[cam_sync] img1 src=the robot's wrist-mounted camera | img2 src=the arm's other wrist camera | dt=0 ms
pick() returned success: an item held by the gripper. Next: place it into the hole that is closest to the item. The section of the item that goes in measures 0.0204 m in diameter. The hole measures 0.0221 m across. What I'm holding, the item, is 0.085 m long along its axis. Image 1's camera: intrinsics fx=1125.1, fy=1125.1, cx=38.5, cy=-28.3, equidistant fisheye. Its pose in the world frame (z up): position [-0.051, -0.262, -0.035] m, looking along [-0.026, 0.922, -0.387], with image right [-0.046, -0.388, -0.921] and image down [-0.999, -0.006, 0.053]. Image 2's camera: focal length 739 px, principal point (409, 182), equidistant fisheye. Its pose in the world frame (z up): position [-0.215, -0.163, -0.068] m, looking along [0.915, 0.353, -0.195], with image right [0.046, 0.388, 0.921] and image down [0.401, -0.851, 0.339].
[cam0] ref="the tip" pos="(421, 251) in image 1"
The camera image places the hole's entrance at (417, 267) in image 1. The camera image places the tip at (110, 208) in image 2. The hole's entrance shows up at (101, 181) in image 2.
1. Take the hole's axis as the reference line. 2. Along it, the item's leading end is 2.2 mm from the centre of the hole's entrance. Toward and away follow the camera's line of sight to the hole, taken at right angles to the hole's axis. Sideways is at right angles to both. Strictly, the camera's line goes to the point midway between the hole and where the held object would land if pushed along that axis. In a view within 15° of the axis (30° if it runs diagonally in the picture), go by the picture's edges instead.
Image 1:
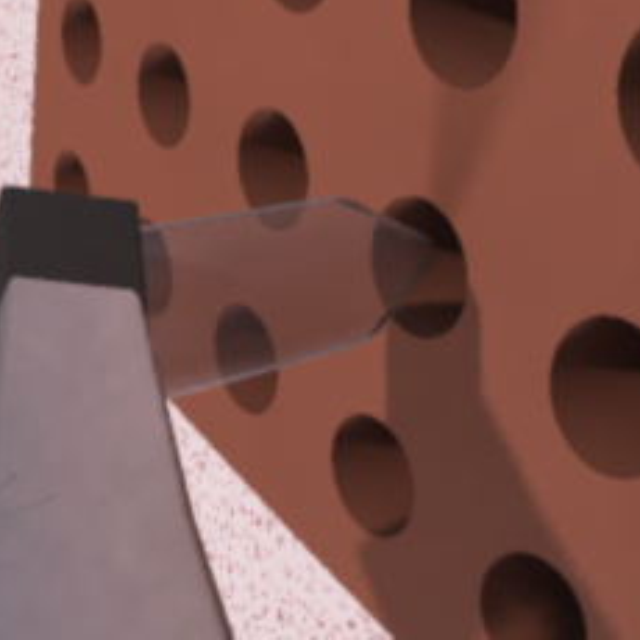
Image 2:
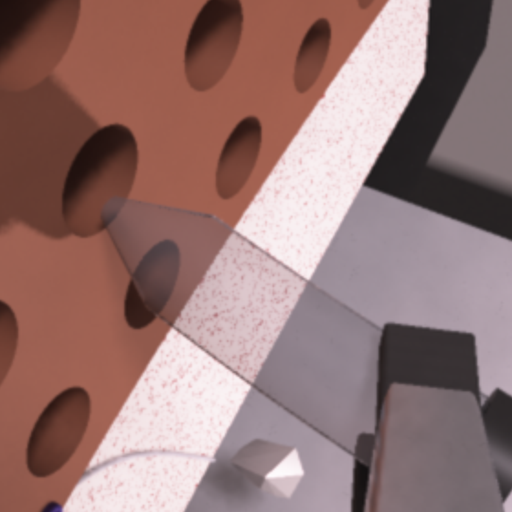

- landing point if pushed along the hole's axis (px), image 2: (101, 204)
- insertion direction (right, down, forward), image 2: [-0.92, -0.34, 0.19]
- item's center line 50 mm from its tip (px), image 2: (328, 366)
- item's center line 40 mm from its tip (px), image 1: (219, 298)
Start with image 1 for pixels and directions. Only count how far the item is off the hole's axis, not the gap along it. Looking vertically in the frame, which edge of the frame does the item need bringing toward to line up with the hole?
The bottom edge
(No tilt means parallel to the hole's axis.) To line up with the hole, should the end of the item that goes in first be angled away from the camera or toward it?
toward
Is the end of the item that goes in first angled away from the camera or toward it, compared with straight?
away
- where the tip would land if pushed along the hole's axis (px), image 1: (432, 248)
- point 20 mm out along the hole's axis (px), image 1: (310, 295)
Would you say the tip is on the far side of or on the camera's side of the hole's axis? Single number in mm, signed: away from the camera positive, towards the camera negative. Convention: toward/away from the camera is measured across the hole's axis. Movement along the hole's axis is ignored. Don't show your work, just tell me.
-4.4
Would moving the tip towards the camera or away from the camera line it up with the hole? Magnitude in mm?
away, 4.4 mm
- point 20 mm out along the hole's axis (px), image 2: (189, 220)
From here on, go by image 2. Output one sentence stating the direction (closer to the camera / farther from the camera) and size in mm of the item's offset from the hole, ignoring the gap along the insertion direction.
The item is 3.1 mm farther from the camera.
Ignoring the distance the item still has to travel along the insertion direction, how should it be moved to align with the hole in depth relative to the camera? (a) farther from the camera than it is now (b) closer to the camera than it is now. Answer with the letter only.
b
